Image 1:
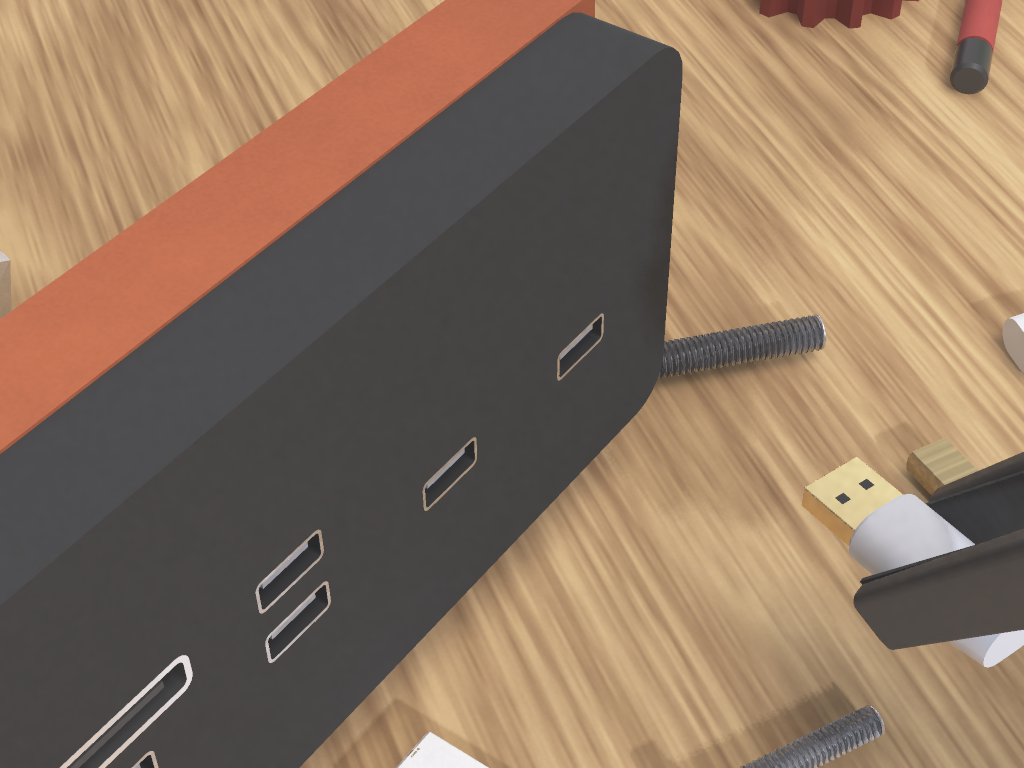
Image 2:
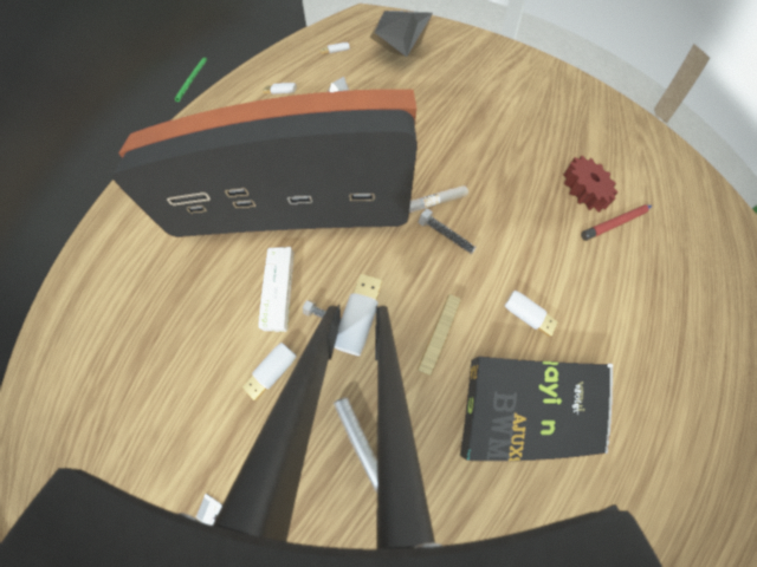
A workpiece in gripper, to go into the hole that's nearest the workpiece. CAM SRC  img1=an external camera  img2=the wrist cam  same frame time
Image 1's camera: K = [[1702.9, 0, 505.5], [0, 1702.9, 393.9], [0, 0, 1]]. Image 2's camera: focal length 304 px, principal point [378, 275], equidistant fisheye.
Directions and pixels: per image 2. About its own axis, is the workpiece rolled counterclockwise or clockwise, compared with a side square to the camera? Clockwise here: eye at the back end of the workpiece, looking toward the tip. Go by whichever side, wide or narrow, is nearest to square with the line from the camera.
counterclockwise
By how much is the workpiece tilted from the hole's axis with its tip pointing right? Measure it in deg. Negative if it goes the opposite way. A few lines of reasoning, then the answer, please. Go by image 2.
Tip at [371, 278]
30 mm back along its center line: [353, 331]
If it were straight, that would be at [371, 334]
The difference has a component of 18.3 px left
At about 2.02 px/mm, that's 18.3 / 2.02 = 9.1 mm
Its back end leans asin(9.1 / 30) = 18° that way, so its tip points right
=> 18
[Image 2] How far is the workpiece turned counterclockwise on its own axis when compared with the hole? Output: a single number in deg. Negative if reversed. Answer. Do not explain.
-1
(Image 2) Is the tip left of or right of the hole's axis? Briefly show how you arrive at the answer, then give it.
Tip at [371, 278], hole at [362, 197]
Gap along the axis ≈ 46.5 mm
Pushed straight in, it lands at [371, 206]
Its miss has a component of 9.6 px right
Scale that way ≈ 1.71 px/mm
Offset = 9.6 / 1.71 = 5.6 mm
=> right
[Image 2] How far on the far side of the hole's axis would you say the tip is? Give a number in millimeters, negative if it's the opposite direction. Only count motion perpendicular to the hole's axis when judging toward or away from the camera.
8.6
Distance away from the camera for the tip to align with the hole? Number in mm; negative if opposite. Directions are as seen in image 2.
-8.6
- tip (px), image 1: [828, 480]
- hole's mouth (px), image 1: [580, 346]
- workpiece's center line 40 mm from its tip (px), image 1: [1012, 635]
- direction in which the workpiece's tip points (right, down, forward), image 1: [-0.59, -0.56, 0.59]
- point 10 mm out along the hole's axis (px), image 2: [361, 211]
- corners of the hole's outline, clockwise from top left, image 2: [350, 194], [373, 194], [373, 199], [351, 200]
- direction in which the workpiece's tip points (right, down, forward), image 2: [0.29, -0.88, 0.38]
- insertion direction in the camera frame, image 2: [-0.01, -0.92, 0.39]
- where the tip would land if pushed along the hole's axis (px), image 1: [596, 367]
